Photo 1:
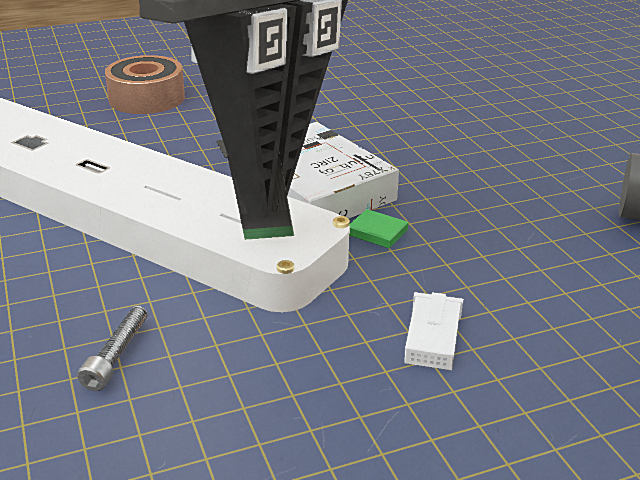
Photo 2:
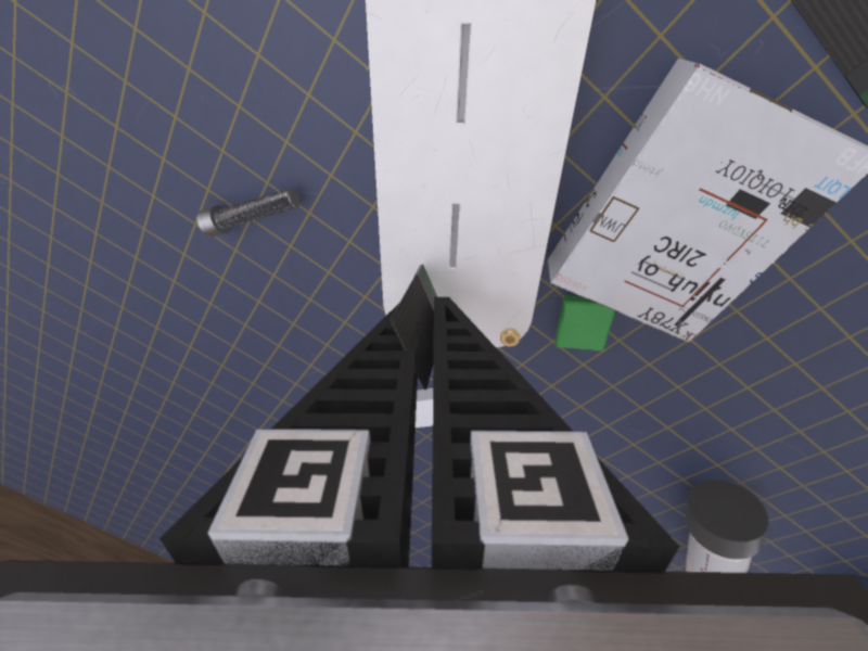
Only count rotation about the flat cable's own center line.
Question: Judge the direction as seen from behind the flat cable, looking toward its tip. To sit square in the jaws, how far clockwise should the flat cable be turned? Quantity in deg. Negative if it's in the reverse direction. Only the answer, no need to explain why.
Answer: +23
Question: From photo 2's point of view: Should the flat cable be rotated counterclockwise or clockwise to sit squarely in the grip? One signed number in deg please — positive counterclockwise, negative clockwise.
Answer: -23
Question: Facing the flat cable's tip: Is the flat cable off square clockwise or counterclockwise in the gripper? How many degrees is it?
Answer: clockwise, 23°
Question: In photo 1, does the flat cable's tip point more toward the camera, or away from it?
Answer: away
